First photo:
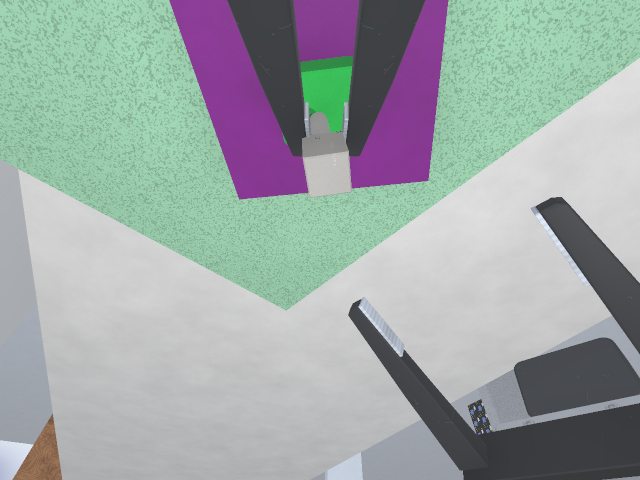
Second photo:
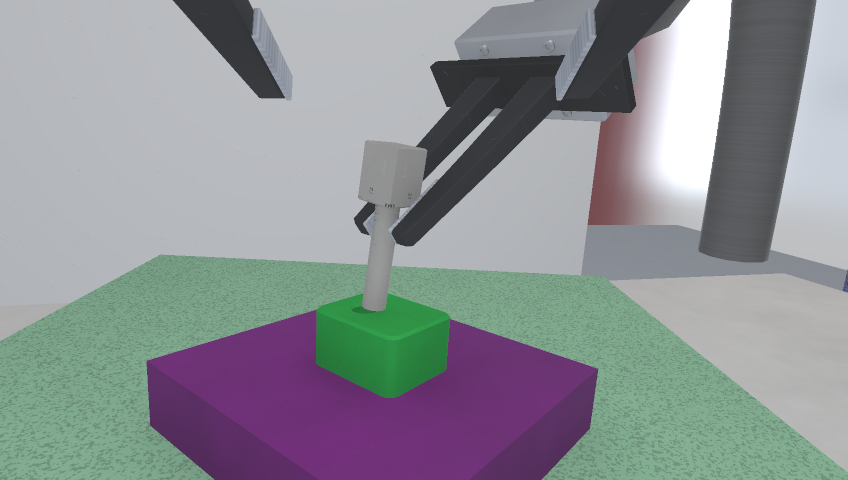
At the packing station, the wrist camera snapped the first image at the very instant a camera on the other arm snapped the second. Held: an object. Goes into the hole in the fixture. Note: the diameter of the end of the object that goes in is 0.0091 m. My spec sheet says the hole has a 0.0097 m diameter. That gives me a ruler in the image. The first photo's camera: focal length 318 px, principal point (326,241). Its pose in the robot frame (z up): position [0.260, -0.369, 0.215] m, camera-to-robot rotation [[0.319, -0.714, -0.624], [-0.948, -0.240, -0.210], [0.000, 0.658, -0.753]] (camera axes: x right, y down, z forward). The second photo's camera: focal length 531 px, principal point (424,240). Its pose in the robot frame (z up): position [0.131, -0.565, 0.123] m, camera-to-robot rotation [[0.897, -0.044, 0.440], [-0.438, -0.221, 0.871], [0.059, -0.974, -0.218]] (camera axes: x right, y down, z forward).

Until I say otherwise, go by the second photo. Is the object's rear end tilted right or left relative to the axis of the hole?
Right
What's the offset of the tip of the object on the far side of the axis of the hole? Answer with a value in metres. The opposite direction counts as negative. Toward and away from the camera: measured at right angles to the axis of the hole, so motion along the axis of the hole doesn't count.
-0.0046
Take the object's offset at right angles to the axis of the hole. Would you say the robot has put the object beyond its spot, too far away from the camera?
No
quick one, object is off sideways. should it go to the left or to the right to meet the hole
to the left
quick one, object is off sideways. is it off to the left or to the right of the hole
to the right
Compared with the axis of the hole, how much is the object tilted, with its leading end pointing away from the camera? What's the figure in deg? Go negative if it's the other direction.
1
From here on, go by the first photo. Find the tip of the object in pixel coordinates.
(318,121)
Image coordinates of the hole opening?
(307,119)
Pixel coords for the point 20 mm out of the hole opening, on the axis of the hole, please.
(305,134)
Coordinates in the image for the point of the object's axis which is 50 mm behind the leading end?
(325,162)
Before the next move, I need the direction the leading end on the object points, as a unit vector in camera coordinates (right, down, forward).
[-0.08, -0.61, 0.79]
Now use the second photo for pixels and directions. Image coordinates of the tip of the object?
(373,306)
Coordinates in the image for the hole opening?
(364,308)
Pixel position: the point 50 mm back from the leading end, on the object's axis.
(392,177)
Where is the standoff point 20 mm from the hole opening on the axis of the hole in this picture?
(366,258)
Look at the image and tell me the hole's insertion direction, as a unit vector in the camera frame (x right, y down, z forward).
[-0.06, 0.97, 0.22]
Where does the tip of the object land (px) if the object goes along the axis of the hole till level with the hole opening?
(373,312)
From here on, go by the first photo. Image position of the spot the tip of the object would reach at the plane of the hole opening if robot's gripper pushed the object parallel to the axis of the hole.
(318,119)
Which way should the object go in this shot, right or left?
It should go left.
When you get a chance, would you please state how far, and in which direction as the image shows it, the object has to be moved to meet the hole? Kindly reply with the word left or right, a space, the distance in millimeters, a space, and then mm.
left 5.8 mm
